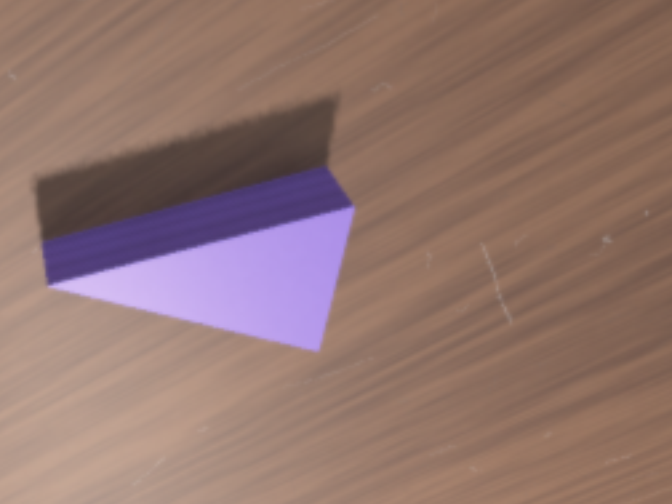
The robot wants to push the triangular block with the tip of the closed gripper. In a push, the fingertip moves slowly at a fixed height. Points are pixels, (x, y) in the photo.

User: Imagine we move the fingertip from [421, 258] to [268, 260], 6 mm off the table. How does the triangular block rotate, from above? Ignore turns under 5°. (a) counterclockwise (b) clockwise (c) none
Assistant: c
